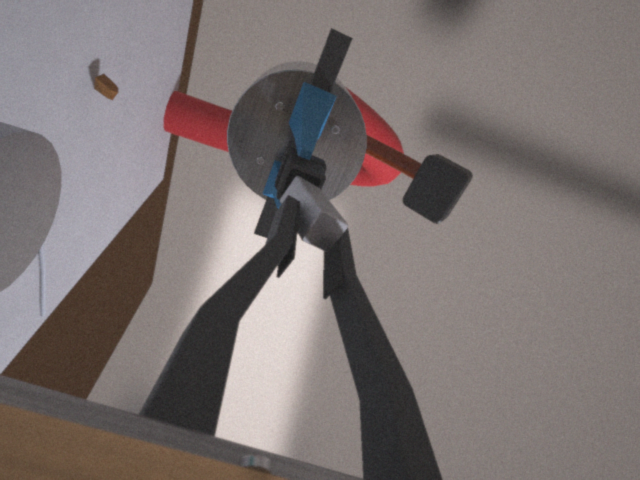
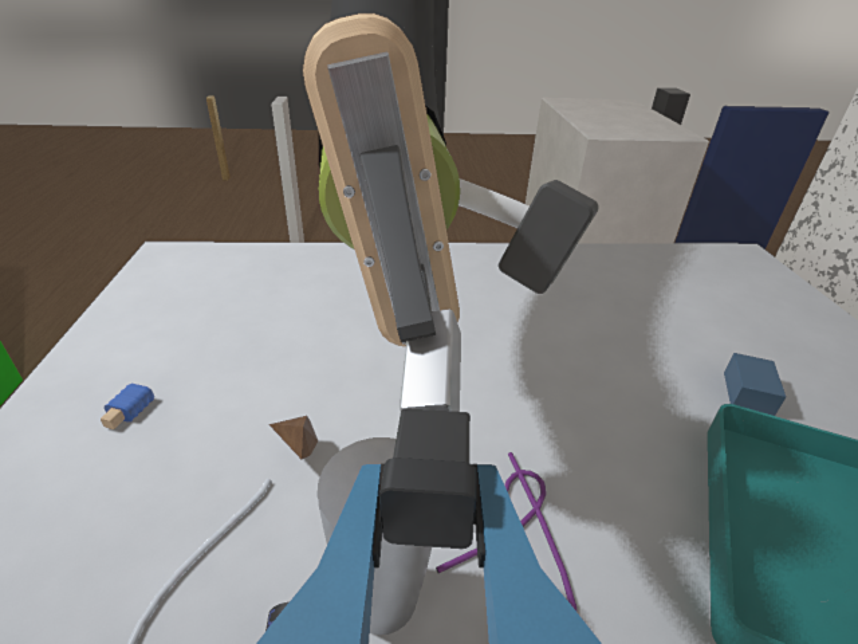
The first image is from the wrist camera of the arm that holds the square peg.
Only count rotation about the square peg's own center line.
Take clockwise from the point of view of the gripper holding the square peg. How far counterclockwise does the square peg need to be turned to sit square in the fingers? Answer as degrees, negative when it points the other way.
4
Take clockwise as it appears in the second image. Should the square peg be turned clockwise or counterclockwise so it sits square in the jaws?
Clockwise
